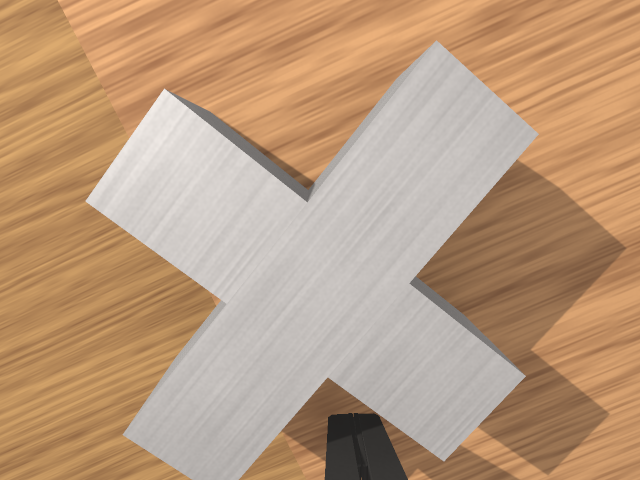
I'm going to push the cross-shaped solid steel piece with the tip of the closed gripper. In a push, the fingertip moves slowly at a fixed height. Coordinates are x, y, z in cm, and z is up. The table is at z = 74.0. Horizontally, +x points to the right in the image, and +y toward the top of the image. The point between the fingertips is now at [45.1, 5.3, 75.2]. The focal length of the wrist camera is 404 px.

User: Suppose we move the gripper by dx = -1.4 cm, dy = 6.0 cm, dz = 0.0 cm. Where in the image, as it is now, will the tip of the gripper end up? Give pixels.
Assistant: [295, 190]

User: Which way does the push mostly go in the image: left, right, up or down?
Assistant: up

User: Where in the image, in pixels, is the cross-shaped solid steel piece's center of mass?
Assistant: [316, 270]

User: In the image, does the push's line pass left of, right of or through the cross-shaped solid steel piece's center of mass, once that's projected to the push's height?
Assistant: Through it

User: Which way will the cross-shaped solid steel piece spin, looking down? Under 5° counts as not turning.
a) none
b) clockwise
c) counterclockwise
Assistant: a
